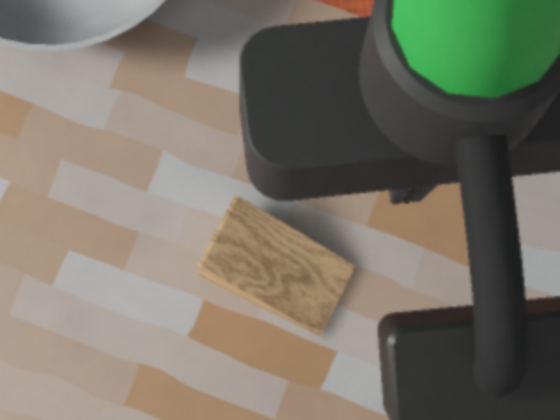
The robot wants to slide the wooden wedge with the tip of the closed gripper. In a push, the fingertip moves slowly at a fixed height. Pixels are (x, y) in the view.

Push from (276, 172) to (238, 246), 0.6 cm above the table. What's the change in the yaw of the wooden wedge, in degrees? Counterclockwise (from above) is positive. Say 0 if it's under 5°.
32
